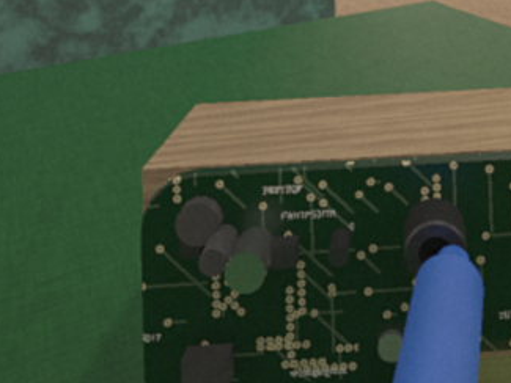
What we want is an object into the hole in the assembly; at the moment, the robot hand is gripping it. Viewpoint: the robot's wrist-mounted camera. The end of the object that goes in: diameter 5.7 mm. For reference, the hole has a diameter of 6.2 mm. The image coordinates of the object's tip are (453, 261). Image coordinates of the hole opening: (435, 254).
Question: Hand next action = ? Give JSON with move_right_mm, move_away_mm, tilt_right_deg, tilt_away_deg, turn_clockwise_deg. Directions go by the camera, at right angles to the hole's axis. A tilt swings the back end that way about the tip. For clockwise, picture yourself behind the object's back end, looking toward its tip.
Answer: {"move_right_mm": -3.0, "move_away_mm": -0.2, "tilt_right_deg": 8, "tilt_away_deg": 0, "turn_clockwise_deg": 0}
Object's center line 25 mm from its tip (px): (437, 368)
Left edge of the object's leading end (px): (436, 261)
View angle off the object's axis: 31 degrees
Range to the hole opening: 14.7 cm
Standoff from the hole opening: 2 mm
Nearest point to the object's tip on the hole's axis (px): (435, 261)
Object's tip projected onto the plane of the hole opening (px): (452, 253)
